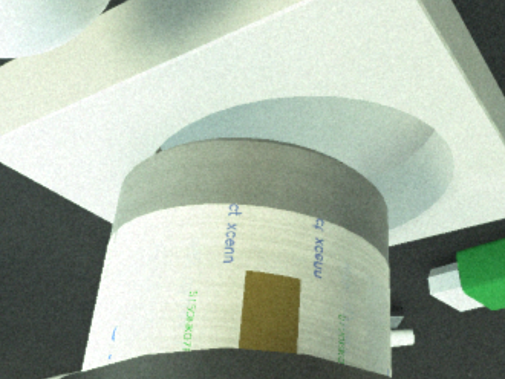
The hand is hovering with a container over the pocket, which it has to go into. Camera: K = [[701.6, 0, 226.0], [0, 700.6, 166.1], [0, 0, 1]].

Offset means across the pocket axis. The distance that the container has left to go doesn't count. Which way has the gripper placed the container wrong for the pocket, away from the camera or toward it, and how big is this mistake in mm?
Toward the camera, 1.1 mm.
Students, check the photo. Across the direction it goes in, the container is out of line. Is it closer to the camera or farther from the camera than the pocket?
Closer
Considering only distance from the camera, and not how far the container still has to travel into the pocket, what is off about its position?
It is too close to the camera
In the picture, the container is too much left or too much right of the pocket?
Too much left
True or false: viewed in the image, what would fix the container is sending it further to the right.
True
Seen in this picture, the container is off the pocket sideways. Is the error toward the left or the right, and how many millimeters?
Toward the left, 9.4 mm
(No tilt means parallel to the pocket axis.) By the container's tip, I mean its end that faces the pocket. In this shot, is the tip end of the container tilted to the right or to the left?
It's tilted to the right.
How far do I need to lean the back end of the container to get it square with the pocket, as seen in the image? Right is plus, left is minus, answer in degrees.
6°
